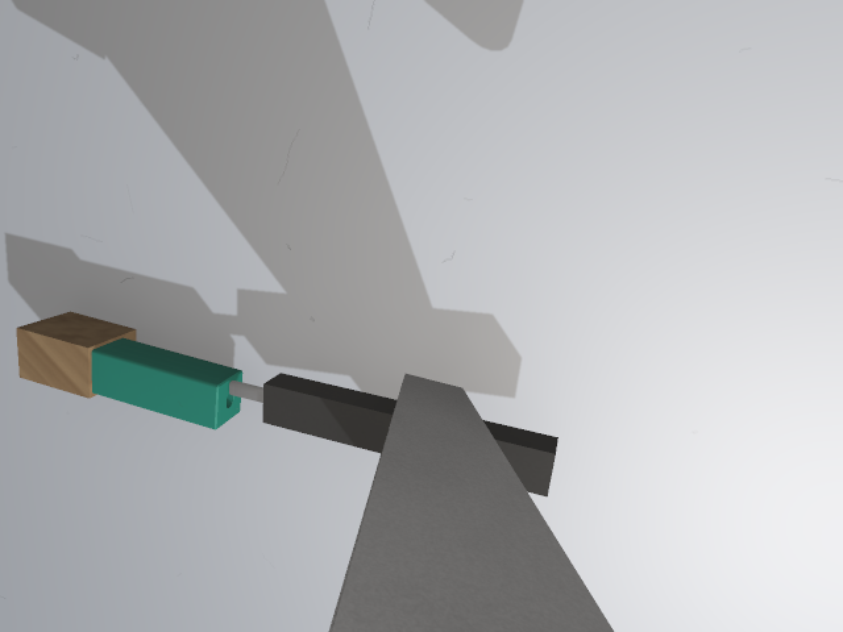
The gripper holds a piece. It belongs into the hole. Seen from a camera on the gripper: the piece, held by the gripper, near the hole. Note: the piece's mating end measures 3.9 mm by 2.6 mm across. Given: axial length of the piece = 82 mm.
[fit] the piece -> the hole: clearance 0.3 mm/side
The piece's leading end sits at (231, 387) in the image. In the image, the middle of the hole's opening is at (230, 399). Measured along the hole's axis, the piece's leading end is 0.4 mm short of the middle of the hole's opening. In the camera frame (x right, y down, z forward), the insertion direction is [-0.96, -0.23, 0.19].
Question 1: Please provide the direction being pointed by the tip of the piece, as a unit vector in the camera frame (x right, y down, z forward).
[-0.95, -0.18, 0.26]

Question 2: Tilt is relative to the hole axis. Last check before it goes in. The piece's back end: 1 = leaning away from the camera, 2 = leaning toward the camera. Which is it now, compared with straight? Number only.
2

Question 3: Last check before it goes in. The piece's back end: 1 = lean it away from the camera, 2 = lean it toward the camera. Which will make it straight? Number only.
1

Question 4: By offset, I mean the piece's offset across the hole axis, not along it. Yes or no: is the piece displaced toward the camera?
Yes

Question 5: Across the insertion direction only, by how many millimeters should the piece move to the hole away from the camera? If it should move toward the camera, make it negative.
+2.1 mm

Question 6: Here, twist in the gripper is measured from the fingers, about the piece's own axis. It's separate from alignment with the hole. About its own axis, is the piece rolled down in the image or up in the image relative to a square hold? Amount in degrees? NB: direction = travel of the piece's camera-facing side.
Can't tell exactly from this view: somewhere between 22.0° up and 18.0° down. A closer look or another angle would help.

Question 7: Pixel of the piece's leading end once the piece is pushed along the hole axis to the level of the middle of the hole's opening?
(230, 387)

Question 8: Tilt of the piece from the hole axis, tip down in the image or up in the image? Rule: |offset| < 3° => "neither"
neither

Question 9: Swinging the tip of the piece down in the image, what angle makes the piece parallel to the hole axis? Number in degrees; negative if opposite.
-1.6

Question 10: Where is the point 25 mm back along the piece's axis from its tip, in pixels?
(319, 409)

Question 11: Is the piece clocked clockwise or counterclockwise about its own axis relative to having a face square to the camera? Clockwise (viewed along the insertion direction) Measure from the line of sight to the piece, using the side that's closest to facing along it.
counterclockwise

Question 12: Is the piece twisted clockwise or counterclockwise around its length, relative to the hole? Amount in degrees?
Unclear from this view: probably between 12.0° clockwise and 28.0° counterclockwise. A closer look or another angle would help.
